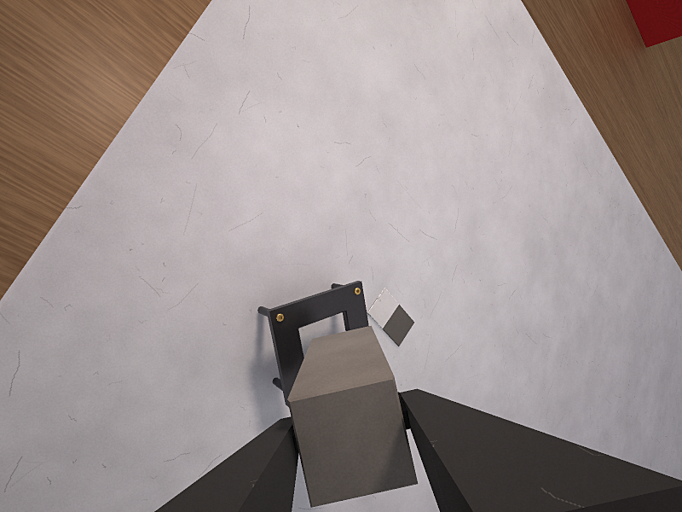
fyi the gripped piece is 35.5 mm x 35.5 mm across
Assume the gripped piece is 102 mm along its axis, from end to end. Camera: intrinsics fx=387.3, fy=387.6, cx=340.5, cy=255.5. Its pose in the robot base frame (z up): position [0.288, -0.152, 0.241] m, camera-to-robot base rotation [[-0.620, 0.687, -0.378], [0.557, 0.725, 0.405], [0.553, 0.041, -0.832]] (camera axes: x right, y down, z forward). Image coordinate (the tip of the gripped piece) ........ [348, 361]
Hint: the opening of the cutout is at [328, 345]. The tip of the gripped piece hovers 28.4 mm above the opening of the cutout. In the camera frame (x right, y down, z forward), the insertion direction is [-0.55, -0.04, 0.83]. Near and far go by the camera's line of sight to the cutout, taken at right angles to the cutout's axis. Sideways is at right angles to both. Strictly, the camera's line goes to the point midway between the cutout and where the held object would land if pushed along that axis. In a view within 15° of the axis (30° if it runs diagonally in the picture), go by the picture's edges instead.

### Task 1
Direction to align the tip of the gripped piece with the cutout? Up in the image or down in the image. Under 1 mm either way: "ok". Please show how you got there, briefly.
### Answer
Tip at [348, 361], cutout at [328, 345]
Gap along the axis ≈ 28.4 mm
Pushed straight in, it lands at [323, 349]
Its miss has a component of 5.8 px down in the image
Scale that way ≈ 1.58 px/mm
Offset = 5.8 / 1.58 = 3.7 mm
Final answer: up
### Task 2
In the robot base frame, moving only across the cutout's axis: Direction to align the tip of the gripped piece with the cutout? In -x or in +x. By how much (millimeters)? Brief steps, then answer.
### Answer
Move down in the image ≈ -3.7 mm, along [0.95, 0.33, 0.00]
Move away from the camera ≈ 2.2 mm, along [-0.33, 0.95, 0.00]
x: -3.7 × 0.95 + 2.2 × -0.33 = -4.2 mm
Final answer: -x, 4.2 mm
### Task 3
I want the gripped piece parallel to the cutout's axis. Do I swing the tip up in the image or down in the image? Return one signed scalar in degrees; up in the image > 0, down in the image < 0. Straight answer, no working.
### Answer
-12
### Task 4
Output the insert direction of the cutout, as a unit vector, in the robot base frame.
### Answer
[0.00, 0.00, -1.00]
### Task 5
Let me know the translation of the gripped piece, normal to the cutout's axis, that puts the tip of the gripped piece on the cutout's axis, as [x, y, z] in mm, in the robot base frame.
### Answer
[-4.2, 0.9, 0.0]
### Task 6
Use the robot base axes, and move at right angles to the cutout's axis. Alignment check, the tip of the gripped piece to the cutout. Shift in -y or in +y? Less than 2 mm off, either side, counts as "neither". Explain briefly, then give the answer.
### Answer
Move down in the image ≈ -3.7 mm, along [0.95, 0.33, 0.00]
Move away from the camera ≈ 2.2 mm, along [-0.33, 0.95, 0.00]
y: -3.7 × 0.33 + 2.2 × 0.95 = 0.9 mm
Final answer: neither
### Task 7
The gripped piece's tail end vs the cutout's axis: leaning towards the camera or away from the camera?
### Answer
towards
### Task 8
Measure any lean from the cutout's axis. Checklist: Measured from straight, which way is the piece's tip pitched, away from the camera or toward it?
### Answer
The tip is pitched 32° away from the camera.
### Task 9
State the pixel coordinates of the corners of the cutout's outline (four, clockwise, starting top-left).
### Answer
[299, 328], [345, 311], [354, 361], [309, 382]
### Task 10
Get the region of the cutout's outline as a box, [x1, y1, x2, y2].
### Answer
[299, 311, 354, 382]
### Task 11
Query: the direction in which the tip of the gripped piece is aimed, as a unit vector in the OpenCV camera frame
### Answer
[0.00, 0.02, 1.00]
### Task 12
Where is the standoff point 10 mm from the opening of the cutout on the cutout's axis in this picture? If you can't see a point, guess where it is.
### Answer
[336, 349]
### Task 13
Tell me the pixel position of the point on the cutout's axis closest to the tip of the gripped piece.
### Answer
[353, 357]
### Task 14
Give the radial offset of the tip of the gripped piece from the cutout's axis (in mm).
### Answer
4.3 mm
